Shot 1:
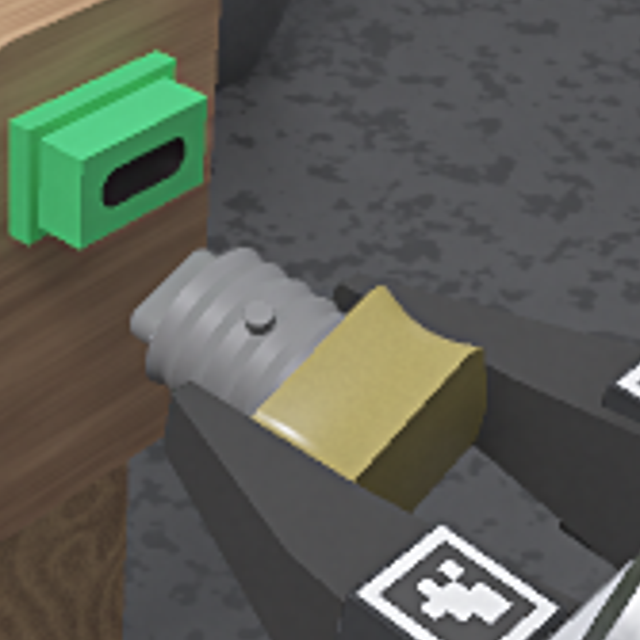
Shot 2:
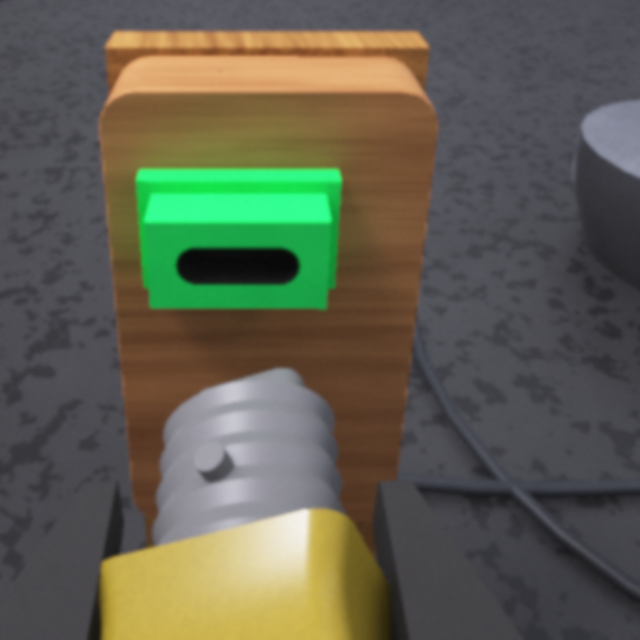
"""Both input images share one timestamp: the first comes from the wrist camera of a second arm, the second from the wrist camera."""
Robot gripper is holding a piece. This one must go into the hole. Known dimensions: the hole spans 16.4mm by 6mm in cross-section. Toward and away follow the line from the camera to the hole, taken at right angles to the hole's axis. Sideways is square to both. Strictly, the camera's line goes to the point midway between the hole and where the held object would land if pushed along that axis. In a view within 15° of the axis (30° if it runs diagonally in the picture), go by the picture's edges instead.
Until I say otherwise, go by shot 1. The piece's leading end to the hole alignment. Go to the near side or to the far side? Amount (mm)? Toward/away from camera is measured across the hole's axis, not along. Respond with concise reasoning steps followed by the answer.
Shot 1: tip at (167, 290), hole at (144, 172)
Shot 2: tip at (248, 391), hole at (237, 266)
Let g be the gap along the axis, d the offset away from shot 1's camera, and s the offset downward in shot 1
s ≈ 12.5 mm
In shot 1 it looks 10.0 mm out along the axis: 0.82 g + 0.57 d - 0.02 s = 10.0
In shot 2 it looks 2.0 mm across the axis (right is positive): 0.78 d - 0.63 s = 2.0
Solving: g = 3.7 mm, d = 12.7 mm
Final answer: near side, 12.7 mm
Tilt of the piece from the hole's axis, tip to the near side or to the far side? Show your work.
If it were straight, the piece would be seen about 58° from end-on
It's seen about 63° from end-on
Its rear end leans 63 - 58 = 5° to the far side, so its tip points to the near side
Final answer: near side
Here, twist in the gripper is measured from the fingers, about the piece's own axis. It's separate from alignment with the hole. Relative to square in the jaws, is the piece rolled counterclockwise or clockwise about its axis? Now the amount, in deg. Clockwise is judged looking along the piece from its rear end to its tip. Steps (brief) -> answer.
Across its tip, its midline runs from (130, 327) to (204, 254)
Square in the fingers, that would run from (129, 313) to (204, 269)
So it's rolled about 23° counterclockwise
Final answer: counterclockwise, 23°
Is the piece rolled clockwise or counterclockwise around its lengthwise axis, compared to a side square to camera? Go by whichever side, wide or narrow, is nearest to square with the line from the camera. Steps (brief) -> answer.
Across its tip, its midline runs from (130, 327) to (204, 254)
Square to the camera, that would run from (136, 336) to (198, 245)
So it's rolled about 22° clockwise
Final answer: clockwise
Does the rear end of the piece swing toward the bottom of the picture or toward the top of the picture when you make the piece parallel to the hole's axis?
up
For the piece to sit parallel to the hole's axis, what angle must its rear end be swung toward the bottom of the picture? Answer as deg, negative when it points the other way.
-5
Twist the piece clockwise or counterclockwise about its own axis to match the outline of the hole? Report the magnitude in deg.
clockwise, 23°
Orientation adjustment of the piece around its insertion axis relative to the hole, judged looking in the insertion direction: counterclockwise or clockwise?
clockwise
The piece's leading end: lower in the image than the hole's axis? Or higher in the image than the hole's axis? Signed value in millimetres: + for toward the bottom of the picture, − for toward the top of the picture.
12.5
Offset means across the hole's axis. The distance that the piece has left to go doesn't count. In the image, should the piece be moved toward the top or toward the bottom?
Top
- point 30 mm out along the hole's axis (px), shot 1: (326, 265)
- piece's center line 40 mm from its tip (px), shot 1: (407, 456)
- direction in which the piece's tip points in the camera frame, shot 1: [-0.68, -0.44, 0.58]
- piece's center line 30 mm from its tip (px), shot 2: (248, 625)
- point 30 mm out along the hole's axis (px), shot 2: (232, 444)
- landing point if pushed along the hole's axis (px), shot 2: (248, 372)
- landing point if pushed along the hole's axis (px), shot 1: (147, 279)
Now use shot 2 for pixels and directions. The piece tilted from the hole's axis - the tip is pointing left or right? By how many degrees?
0°
